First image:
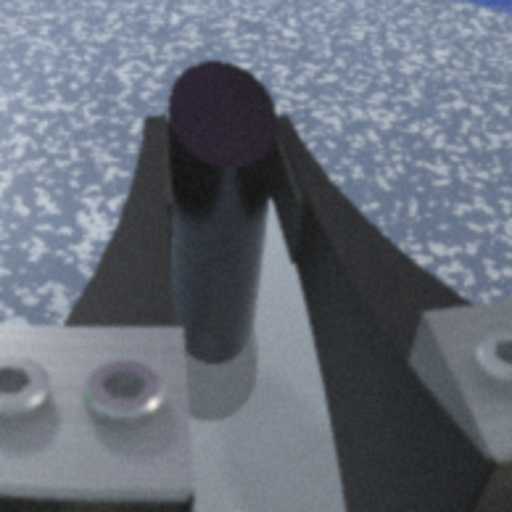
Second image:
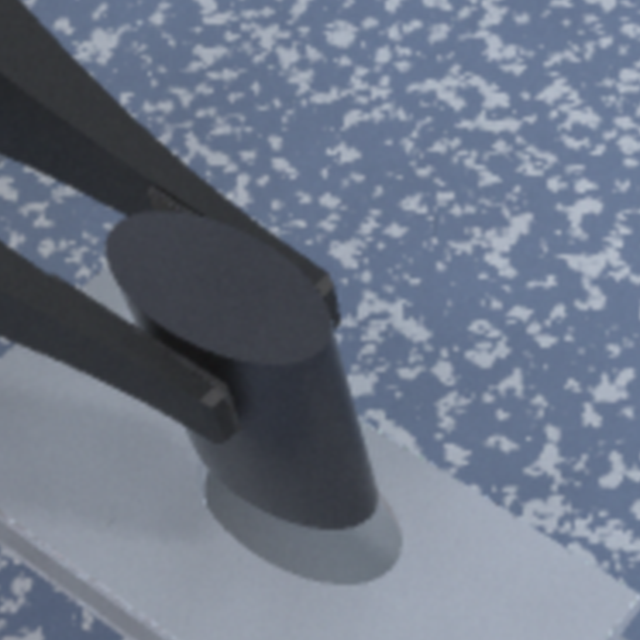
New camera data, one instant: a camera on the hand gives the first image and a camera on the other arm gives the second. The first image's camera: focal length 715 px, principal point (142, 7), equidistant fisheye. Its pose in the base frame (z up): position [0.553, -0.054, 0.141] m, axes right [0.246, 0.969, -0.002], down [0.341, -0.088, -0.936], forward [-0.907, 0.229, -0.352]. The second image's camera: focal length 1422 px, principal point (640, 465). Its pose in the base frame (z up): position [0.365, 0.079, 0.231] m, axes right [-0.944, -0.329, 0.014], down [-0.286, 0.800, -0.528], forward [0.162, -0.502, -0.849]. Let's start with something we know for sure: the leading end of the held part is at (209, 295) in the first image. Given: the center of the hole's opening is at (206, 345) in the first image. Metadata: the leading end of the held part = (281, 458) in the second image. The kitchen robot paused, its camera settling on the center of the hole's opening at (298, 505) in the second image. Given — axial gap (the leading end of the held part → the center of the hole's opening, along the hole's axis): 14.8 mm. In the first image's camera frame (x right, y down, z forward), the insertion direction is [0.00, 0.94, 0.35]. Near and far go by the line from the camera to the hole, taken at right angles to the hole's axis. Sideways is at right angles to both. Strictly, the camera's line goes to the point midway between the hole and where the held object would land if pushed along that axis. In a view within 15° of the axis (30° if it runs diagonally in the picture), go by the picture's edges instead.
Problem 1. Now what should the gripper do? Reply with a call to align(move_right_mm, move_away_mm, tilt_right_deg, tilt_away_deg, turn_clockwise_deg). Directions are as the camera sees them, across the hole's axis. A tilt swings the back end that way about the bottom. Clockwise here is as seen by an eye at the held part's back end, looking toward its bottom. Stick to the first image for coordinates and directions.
align(0.1, -0.2, 0, 0, 0)

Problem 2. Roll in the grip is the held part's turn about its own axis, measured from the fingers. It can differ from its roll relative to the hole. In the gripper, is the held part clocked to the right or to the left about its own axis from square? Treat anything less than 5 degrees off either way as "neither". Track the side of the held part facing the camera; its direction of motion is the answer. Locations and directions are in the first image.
neither
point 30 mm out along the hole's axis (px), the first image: (214, 238)
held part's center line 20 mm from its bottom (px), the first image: (215, 217)
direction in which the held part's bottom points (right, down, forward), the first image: [0.00, 0.94, 0.35]
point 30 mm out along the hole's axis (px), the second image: (259, 403)
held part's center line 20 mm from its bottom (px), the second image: (254, 385)
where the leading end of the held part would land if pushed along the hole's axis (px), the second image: (299, 506)
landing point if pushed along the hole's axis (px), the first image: (206, 345)
